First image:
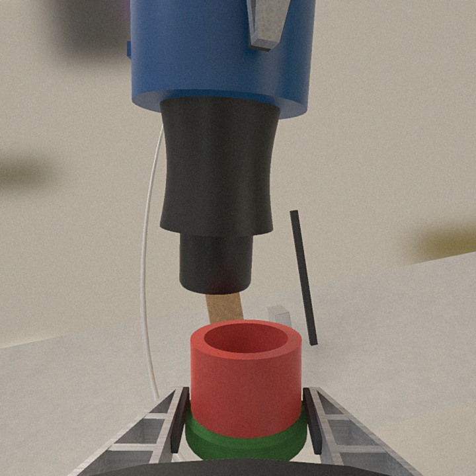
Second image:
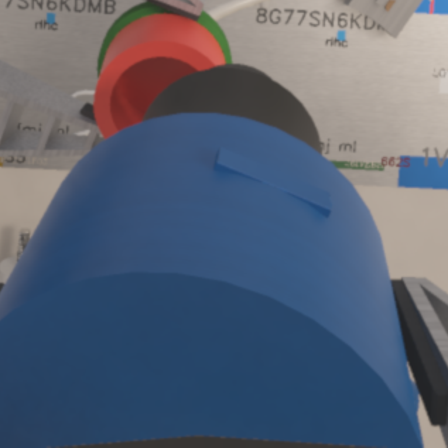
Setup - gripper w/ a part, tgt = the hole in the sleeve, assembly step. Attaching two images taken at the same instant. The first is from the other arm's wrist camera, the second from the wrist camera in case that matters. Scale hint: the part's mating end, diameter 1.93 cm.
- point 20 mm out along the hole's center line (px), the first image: x=245, y=253
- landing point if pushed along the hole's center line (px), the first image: x=215, y=321
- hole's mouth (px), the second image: x=161, y=105
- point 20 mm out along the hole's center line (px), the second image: x=157, y=156
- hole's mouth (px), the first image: x=245, y=336

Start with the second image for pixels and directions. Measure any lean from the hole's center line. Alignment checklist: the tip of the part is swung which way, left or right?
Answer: right
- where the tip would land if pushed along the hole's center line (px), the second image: x=231, y=87
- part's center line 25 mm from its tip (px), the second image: x=223, y=186
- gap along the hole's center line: 10.7 mm

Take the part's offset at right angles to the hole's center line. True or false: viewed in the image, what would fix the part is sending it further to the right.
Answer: False

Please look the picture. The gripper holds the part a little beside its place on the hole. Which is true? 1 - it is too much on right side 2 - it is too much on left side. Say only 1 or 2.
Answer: 1
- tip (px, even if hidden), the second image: x=235, y=112

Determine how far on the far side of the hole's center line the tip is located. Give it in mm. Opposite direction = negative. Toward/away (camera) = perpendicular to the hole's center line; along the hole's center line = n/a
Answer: -3.4

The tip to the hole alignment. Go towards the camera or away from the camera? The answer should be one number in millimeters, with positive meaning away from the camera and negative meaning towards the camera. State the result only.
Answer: 3.4
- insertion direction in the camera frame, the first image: [0.00, 1.00, 0.07]
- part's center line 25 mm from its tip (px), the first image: x=218, y=190
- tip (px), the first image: x=215, y=283
